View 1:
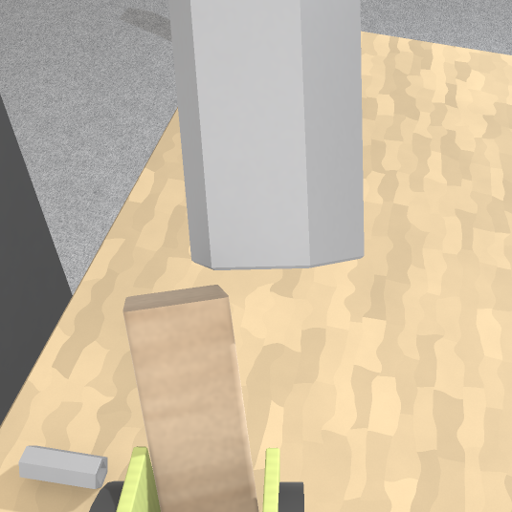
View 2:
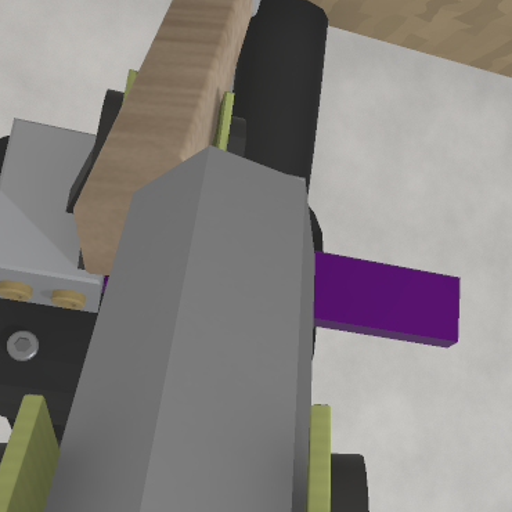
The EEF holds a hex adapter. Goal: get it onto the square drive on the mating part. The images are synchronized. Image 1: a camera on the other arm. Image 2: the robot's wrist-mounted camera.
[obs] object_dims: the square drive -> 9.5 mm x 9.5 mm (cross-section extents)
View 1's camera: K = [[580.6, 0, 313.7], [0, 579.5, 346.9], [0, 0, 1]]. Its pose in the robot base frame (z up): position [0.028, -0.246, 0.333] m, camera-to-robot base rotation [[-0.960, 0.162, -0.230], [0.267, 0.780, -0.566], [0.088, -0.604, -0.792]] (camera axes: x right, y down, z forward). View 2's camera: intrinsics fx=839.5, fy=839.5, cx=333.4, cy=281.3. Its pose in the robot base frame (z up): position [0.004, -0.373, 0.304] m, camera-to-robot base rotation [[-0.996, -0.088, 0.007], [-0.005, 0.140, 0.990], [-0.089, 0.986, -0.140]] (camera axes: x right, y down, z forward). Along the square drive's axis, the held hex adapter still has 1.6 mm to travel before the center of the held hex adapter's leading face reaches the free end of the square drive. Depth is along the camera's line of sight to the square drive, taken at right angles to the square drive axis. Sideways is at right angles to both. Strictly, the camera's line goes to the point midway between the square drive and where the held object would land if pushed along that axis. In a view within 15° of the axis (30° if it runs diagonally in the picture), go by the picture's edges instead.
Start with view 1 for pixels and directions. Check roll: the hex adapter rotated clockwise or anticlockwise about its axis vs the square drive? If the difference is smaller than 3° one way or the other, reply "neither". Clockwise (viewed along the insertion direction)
Clockwise
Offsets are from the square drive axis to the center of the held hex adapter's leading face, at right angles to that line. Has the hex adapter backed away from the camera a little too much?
Yes
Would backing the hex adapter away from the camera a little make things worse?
Yes
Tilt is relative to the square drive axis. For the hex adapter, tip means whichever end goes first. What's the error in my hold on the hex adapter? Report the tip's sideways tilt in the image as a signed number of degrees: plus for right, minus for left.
-4°
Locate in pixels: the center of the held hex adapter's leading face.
[276, 260]
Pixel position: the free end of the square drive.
[174, 297]
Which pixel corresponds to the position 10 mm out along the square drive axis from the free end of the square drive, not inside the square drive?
[157, 191]
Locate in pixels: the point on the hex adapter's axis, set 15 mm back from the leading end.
[268, 115]
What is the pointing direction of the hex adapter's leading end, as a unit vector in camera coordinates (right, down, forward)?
[0.04, 0.97, 0.25]
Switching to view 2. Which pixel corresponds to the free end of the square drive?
[123, 244]
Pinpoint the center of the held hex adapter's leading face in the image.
[227, 223]
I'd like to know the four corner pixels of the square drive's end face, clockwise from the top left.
[72, 205], [164, 212], [171, 280], [85, 273]
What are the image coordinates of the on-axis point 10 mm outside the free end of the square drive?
[98, 310]
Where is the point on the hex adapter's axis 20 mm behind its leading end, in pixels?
[205, 377]
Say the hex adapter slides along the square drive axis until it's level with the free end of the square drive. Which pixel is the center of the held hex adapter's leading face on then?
[230, 213]
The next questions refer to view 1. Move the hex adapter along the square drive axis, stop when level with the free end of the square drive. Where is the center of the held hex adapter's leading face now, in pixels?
[278, 275]
